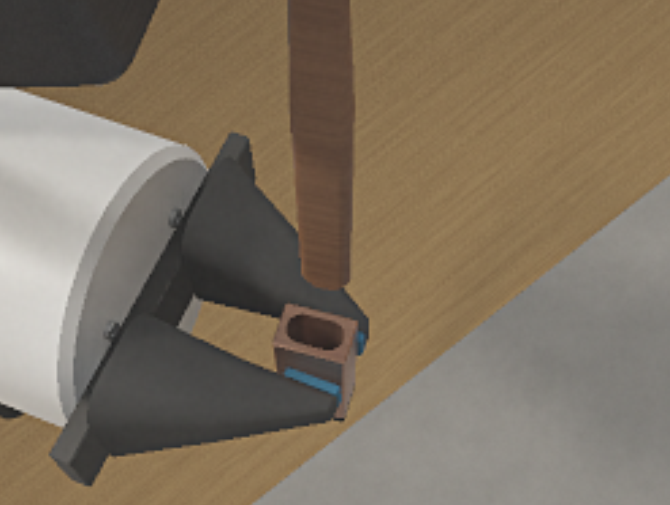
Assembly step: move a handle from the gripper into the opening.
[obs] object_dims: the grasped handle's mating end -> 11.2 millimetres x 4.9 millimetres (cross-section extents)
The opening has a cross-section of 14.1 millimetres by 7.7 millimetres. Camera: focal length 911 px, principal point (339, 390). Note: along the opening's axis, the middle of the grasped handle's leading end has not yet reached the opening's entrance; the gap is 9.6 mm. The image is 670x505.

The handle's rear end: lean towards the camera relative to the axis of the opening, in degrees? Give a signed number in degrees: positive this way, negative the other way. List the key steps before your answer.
If it were straight, the handle would be seen about 29° from end-on
It's seen about 29° from end-on
Its rear end leans 29 - 29 = 0°
Answer: 0
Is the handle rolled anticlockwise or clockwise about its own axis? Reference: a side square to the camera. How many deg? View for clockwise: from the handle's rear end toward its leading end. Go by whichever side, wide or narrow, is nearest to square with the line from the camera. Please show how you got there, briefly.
Across its leading end, its midline runs from (312, 280) to (340, 286)
Square to the camera, that would run from (311, 283) to (341, 283)
So it's rolled about 15° clockwise
Answer: clockwise, 15°
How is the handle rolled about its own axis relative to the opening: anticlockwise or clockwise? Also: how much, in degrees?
anticlockwise, 3°
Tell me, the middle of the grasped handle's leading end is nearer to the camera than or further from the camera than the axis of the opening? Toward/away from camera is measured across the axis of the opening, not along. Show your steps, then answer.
Leading end at (326, 283), opening at (315, 332)
Gap along the axis ≈ 9.6 mm
Pushed straight in, it lands at (326, 303)
Its miss has a component of 28.0 px further from the camera
Scale that way ≈ 3.78 px/mm
Offset = 28.0 / 3.78 = 7.4 mm
Answer: further
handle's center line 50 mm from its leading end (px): (322, 145)
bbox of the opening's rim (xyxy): [285, 314, 344, 350]
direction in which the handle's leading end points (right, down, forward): [0.00, 0.38, 0.92]
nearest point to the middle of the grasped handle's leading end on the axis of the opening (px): (314, 312)
